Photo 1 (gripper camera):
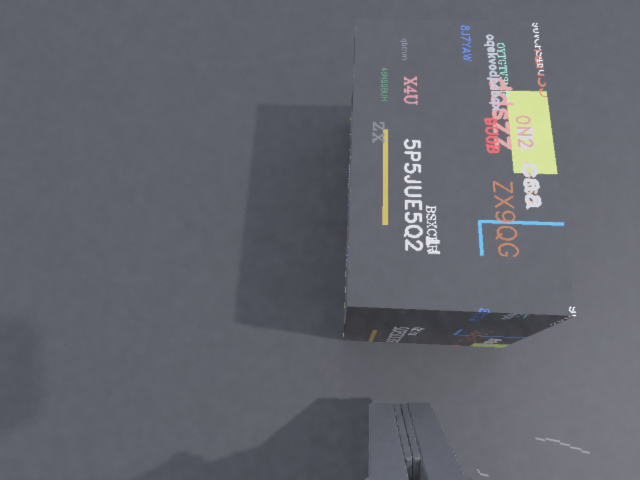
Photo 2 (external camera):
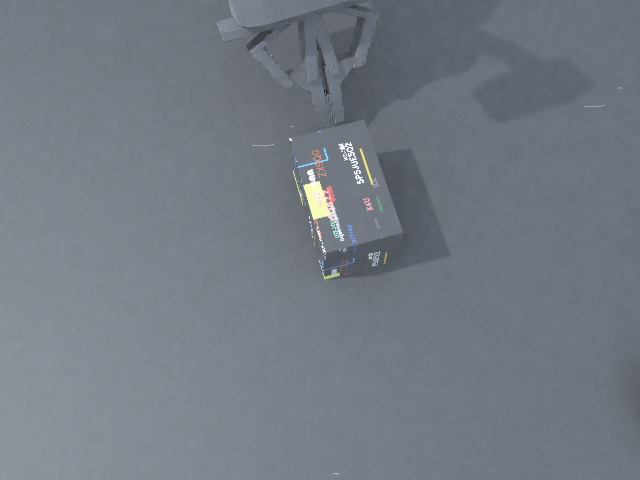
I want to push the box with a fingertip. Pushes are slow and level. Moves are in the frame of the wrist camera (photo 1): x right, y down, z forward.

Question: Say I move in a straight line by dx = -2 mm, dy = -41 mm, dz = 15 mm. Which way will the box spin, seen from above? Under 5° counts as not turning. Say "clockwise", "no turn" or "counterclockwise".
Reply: clockwise

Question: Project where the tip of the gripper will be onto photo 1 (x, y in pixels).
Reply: [382, 247]

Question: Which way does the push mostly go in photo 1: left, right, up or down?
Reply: up

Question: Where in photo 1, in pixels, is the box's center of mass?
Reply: [433, 192]

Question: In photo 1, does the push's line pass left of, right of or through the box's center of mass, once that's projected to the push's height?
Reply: Left of it
